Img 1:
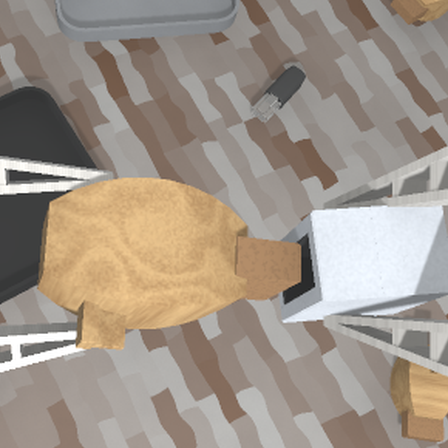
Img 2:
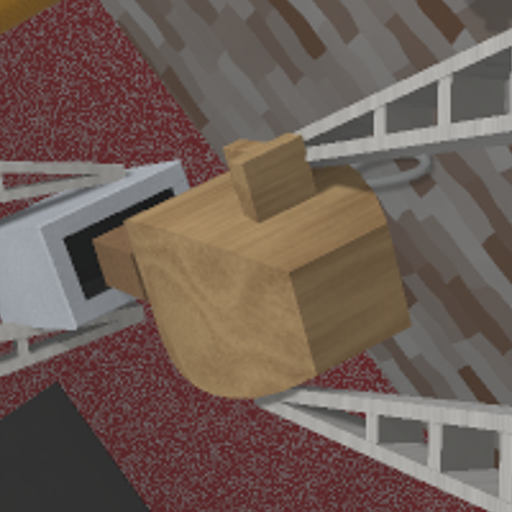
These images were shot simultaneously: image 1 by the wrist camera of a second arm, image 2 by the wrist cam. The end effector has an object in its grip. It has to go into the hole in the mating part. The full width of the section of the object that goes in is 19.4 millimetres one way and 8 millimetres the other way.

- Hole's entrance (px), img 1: (295, 271)
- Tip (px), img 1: (282, 273)
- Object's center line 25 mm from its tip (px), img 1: (169, 261)
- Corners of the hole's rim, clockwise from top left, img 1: (278, 259), (307, 234), (314, 285), (284, 303)
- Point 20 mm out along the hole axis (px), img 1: (201, 278)
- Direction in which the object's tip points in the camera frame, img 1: [0.98, 0.10, 0.16]
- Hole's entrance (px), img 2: (129, 243)
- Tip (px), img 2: (148, 237)
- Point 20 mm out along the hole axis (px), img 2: (202, 237)
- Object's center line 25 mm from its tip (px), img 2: (233, 263)
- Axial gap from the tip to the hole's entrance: 2.1 mm
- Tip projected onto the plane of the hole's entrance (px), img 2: (141, 238)
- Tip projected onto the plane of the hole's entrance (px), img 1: (292, 273)

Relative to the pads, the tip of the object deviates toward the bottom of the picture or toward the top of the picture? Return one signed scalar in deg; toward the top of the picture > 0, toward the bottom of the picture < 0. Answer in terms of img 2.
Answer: +11

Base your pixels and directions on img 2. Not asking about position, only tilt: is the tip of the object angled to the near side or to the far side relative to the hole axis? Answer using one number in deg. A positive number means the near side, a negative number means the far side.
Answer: -5

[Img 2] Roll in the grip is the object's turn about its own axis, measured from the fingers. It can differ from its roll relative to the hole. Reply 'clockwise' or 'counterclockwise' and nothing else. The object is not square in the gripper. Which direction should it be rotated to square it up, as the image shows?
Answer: clockwise

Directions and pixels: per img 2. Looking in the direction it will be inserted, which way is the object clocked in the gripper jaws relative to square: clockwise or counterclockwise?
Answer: Counterclockwise

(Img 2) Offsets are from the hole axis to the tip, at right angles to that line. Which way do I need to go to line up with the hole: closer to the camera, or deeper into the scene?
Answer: Closer to the camera.

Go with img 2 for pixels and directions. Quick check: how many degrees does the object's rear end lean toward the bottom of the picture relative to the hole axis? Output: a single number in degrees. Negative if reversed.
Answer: +11

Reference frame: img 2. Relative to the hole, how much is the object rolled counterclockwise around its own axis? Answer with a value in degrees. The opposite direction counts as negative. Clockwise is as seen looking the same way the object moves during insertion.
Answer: +2

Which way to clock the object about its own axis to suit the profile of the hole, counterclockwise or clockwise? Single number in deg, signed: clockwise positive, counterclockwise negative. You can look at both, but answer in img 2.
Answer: +2
